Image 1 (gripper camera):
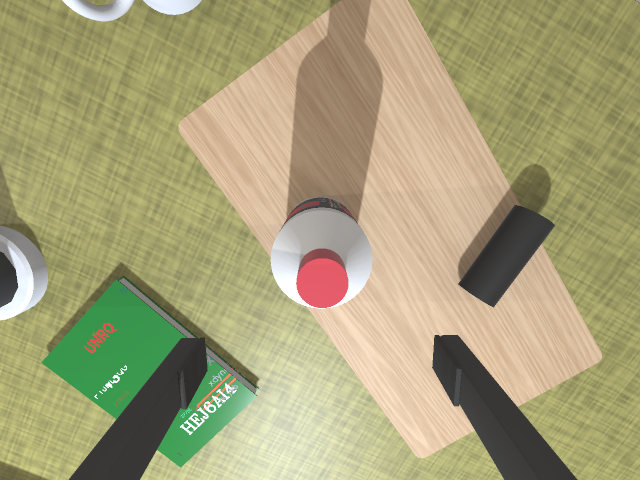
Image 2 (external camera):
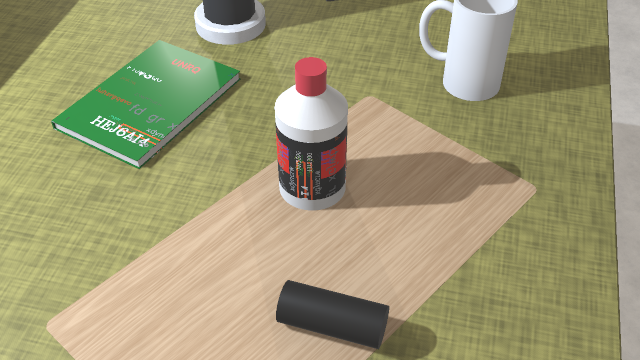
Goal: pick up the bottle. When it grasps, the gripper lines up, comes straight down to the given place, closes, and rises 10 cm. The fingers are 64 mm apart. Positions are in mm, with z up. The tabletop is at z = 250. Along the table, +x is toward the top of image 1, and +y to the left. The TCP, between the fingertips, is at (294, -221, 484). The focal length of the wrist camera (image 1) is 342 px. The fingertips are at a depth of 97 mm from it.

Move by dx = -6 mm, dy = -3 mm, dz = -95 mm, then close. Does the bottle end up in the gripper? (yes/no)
yes

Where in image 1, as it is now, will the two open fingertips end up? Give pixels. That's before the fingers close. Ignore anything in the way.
(266, 272) and (381, 271)
